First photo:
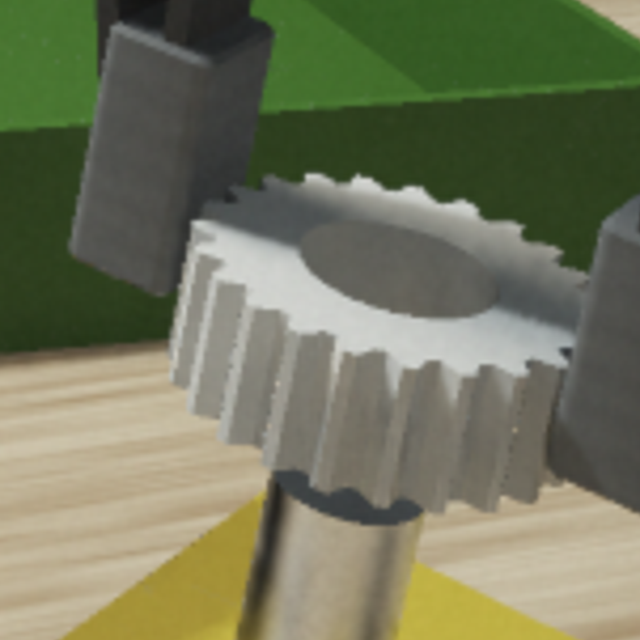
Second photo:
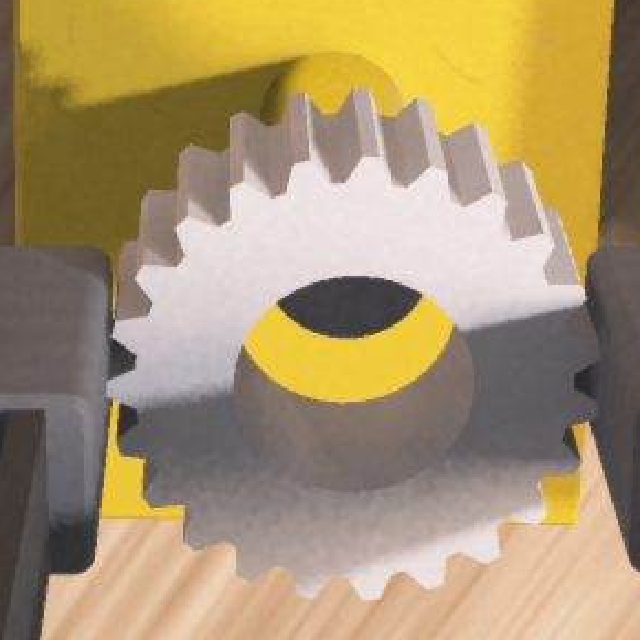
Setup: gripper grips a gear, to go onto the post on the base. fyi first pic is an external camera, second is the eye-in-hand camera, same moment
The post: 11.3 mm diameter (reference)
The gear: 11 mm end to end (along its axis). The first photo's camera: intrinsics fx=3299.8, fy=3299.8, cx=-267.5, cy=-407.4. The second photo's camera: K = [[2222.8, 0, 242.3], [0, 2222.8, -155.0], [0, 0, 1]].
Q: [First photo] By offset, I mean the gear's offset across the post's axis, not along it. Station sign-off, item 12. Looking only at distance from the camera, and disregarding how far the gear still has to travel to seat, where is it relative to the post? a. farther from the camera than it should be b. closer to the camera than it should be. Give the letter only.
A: b
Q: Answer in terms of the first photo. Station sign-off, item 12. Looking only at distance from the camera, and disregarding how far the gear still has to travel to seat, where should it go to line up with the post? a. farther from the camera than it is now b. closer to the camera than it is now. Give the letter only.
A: a
